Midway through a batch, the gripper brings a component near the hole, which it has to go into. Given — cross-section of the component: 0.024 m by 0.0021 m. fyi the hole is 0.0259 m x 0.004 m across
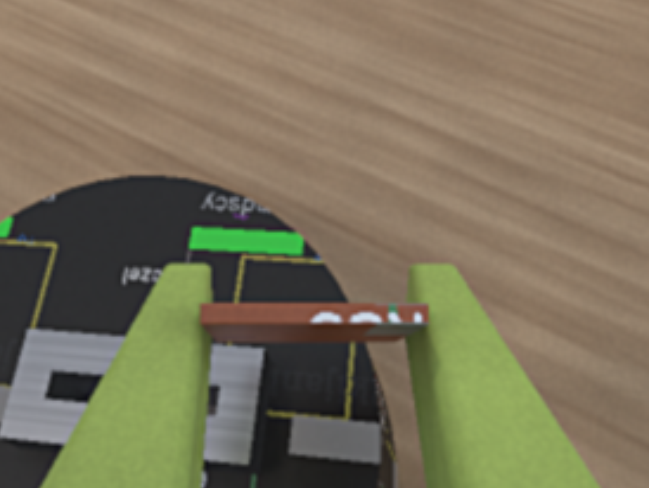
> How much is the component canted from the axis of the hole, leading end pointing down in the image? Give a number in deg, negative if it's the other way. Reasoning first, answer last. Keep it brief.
Leading end at [306, 334]
30 mm back along its center line: [313, 315]
If it were straight, that would be at [264, 249]
The difference has a component of 64.0 px down in the image
At about 9.11 px/mm, that's 64.0 / 9.11 = 7.0 mm
Its back end leans asin(7.0 / 30) = 13° that way, so its leading end points up in the image
=> -13
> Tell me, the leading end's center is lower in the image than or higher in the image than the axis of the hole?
Higher
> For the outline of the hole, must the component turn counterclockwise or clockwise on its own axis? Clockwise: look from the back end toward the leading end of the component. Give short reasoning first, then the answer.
Across its leading end, its midline runs from [217, 334] to [395, 334]
Matched to the hole, that would run from [218, 323] to [395, 344]
So it's rolled about 6° counterclockwise
=> Clockwise
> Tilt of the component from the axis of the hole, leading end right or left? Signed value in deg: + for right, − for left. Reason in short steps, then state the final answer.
Leading end at [306, 334]
30 mm back along its center line: [313, 315]
If it were straight, that would be at [264, 249]
The difference has a component of 47.4 px right
At about 9.06 px/mm, that's 47.4 / 9.06 = 5.2 mm
Its back end leans asin(5.2 / 30) = 10° that way, so its leading end points left
=> -10
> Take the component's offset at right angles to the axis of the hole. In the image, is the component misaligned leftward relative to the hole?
No
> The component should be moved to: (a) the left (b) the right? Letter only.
a
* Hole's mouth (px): [131, 392]
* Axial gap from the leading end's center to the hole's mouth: 8.6 mm
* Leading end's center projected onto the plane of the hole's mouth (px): [315, 352]
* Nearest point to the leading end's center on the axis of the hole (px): [112, 375]
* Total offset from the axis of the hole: 27.2 mm
